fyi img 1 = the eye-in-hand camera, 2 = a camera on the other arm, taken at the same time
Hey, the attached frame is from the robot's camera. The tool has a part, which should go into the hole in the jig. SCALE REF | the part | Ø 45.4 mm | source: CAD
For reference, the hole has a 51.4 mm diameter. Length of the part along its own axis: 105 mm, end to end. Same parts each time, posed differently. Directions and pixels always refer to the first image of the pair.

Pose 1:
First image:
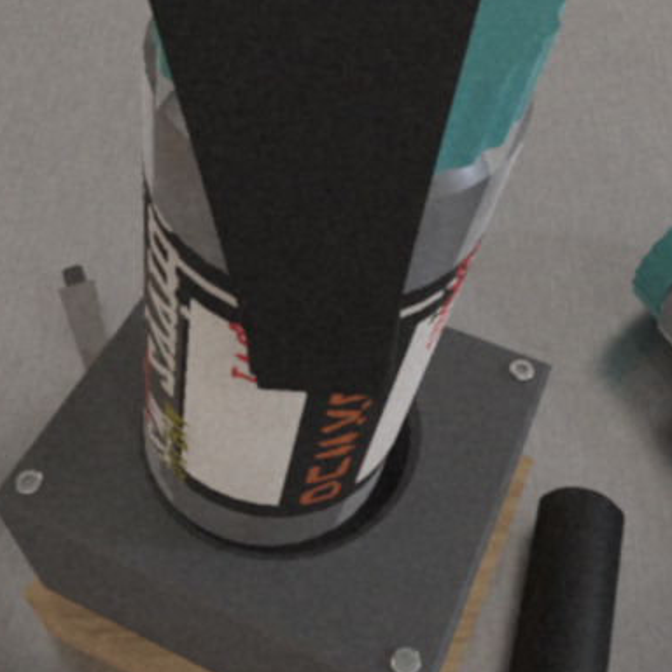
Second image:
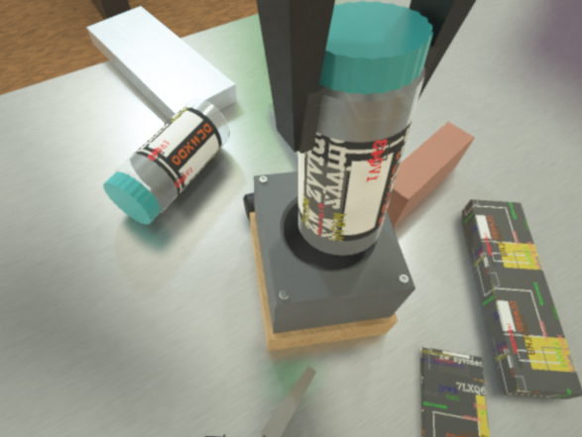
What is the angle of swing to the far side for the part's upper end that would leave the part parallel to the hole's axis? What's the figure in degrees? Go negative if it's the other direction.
+1.4
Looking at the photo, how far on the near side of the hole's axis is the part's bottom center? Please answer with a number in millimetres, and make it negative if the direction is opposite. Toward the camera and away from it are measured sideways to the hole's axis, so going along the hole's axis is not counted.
+4.2
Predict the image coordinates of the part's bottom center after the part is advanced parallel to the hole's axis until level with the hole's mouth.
(266, 444)

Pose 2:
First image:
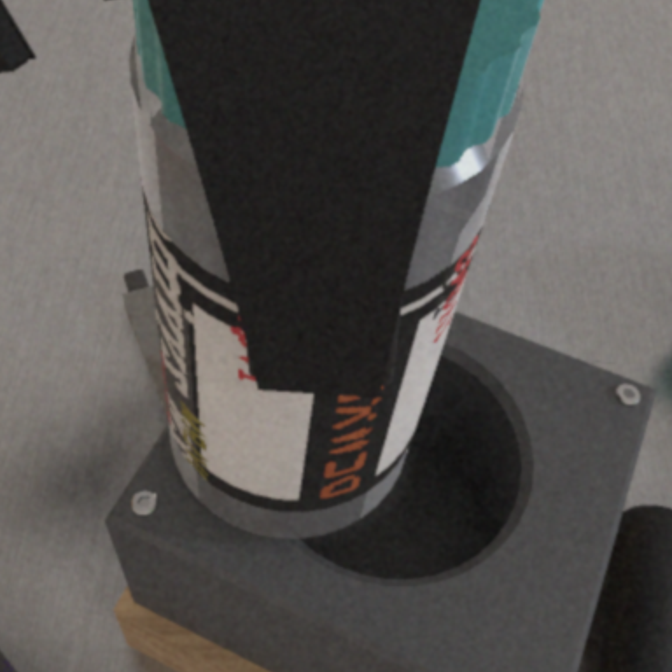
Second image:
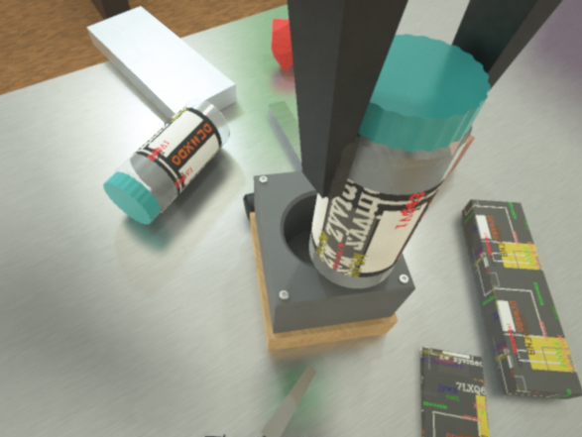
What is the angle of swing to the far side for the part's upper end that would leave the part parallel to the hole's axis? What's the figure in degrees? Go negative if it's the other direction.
+0.8
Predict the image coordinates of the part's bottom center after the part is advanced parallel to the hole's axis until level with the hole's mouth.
(289, 439)

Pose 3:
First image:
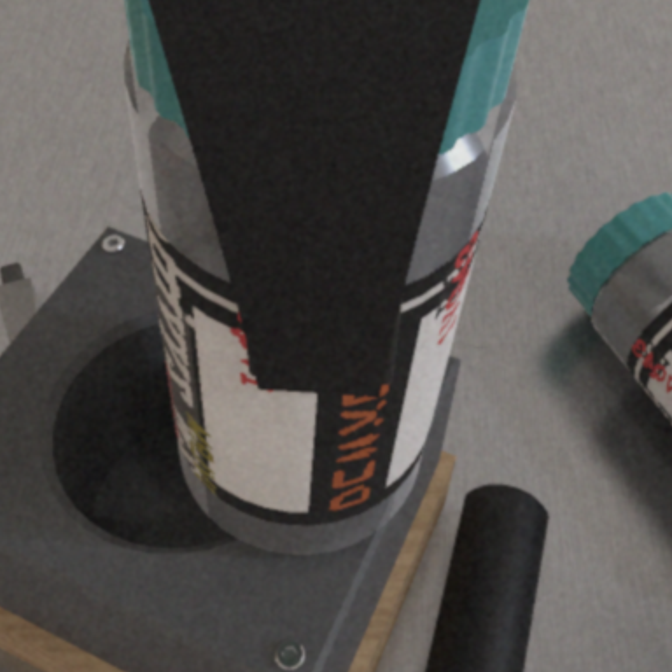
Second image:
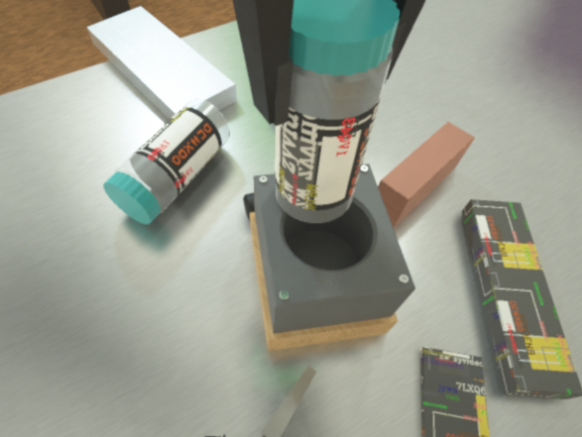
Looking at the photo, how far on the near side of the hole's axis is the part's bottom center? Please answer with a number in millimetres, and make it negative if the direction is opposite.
+10.2
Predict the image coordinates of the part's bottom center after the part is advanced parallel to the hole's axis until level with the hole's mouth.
(300, 448)
